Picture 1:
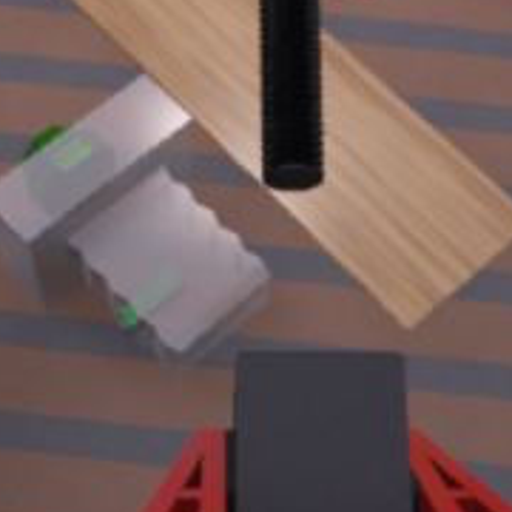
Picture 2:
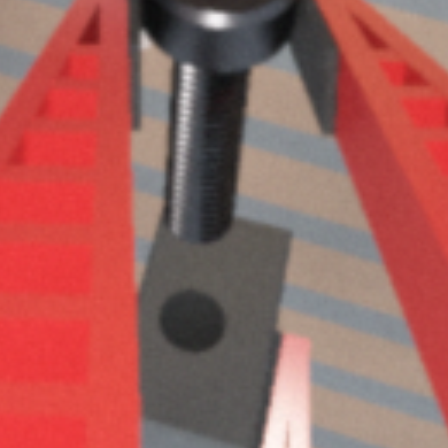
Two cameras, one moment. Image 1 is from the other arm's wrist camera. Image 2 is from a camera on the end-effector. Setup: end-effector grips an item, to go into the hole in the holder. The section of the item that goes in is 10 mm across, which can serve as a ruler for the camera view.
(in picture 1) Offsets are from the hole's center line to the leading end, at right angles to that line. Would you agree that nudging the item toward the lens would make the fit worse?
Yes
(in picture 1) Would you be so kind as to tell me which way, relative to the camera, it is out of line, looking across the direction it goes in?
Toward the camera
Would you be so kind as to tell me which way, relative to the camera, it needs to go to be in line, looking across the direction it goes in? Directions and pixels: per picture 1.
Away from the camera
